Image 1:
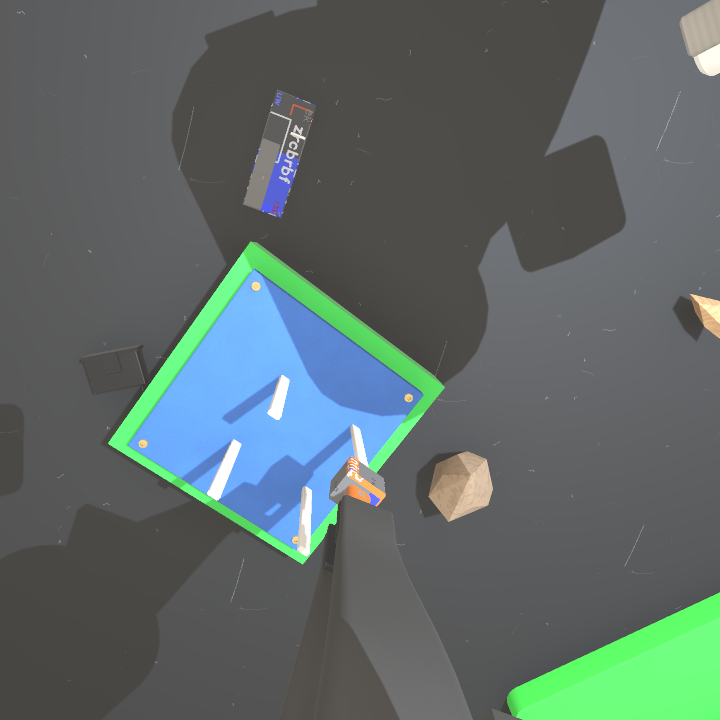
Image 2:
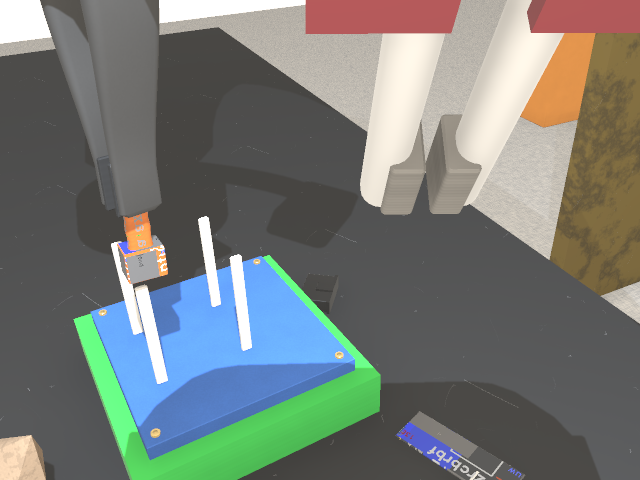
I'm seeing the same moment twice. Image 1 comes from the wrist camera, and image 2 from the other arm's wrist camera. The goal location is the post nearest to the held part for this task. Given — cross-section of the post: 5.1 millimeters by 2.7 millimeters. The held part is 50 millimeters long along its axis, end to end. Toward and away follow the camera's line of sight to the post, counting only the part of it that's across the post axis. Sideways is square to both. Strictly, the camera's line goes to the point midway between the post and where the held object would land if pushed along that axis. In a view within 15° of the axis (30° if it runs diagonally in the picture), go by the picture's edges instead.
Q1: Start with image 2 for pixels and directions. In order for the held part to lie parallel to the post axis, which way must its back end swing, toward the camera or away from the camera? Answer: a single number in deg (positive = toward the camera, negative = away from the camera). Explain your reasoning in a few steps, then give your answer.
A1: If it were straight, the held part would be seen about 57° from end-on
It's seen about 61° from end-on
Its back end leans 61 - 57 = 4° away from the camera, so its leading end points toward the camera
Answer: 4
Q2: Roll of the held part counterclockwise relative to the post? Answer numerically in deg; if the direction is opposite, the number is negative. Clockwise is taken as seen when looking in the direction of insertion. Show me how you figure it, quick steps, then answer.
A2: Across its leading end, its midline runs from (125, 277) to (163, 267)
Matched to the post, that would run from (125, 277) to (163, 267)
So it's rolled about 0°
Answer: 0
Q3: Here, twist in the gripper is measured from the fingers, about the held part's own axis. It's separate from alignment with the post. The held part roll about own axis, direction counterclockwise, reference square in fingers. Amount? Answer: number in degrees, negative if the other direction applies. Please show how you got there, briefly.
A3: Across its leading end, its midline runs from (125, 277) to (163, 267)
Square in the fingers, that would run from (127, 279) to (161, 265)
So it's rolled about 14° clockwise
Answer: -14
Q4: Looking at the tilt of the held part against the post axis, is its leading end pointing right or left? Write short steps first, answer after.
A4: Leading end at (144, 272)
20 mm back along its center line: (137, 229)
If it were straight, that would be at (135, 231)
The difference has a component of 2.3 px right
At about 2.62 px/mm, that's 2.3 / 2.62 = 0.9 mm
Its back end leans asin(0.9 / 20) = 3° that way, so its leading end points left
Answer: left
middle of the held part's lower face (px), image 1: (357, 480)
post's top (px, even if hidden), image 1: (364, 476)
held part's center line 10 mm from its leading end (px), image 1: (357, 492)
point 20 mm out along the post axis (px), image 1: (369, 500)
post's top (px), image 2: (140, 286)
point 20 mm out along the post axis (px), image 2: (131, 246)
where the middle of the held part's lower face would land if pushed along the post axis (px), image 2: (147, 283)
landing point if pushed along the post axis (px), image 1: (356, 474)
